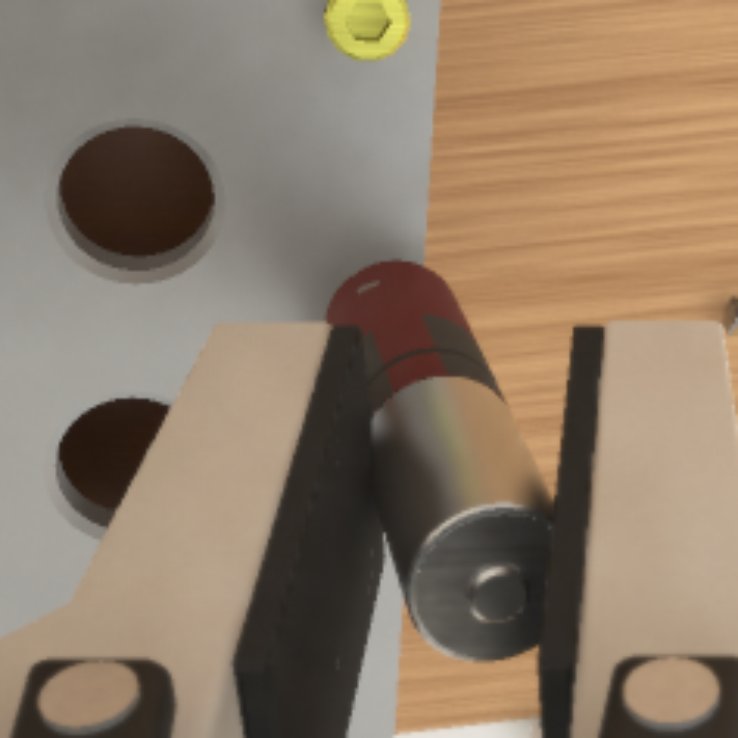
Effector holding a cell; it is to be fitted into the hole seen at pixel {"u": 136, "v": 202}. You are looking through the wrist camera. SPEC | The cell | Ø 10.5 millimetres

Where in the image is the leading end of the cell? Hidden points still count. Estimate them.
(392, 322)
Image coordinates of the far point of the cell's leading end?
(395, 381)
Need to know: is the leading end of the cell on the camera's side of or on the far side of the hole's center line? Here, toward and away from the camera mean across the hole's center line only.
Far side
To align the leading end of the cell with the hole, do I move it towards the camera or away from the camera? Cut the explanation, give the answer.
Towards
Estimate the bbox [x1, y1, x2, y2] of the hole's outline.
[57, 129, 214, 273]
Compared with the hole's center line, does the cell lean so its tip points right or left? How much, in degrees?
Left, 3°
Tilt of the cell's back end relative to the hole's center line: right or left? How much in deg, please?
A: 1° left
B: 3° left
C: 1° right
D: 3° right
D
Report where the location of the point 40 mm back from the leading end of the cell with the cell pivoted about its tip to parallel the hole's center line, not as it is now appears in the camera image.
(445, 550)
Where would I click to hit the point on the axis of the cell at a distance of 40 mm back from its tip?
(483, 556)
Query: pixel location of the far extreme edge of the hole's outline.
(143, 273)
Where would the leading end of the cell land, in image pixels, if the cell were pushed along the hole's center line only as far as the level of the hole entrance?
(388, 307)
